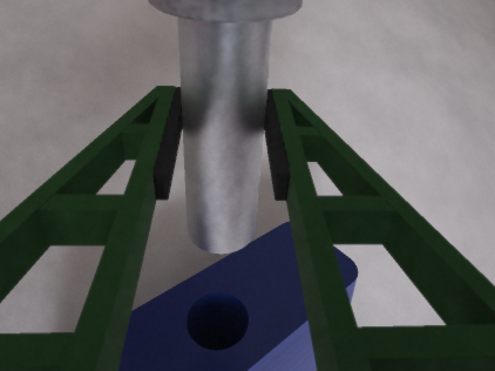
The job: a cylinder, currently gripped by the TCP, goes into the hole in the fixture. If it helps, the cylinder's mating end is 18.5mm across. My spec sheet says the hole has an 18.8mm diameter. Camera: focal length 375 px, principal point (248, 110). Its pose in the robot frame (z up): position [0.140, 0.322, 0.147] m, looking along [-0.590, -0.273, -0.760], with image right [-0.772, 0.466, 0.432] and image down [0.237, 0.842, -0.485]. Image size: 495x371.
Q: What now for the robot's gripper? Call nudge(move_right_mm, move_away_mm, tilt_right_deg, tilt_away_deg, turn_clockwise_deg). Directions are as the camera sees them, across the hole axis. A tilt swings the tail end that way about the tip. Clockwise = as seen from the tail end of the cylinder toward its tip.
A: nudge(-0.5, -2.3, 0, 5, 0)

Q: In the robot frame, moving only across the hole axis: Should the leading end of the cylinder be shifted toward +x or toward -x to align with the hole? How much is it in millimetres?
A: +x, 2 mm

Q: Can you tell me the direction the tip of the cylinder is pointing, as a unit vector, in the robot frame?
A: [-0.05, 0.57, -0.82]

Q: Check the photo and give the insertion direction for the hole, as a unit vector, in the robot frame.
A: [0.00, 0.62, -0.78]
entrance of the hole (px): (217, 319)
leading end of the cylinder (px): (221, 225)
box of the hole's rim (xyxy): [186, 292, 248, 350]
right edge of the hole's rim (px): (248, 318)
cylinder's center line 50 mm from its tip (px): (225, 50)
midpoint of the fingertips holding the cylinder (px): (224, 98)
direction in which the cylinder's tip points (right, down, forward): [-0.05, 0.87, 0.50]
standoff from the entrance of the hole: 35 mm
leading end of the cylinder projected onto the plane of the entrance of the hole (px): (219, 312)
